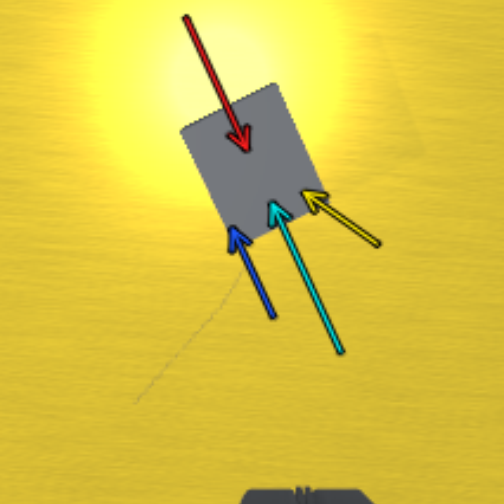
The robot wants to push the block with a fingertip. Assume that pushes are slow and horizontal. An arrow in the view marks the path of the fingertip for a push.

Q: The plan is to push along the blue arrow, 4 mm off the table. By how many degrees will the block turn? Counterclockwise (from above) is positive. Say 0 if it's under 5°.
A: -12
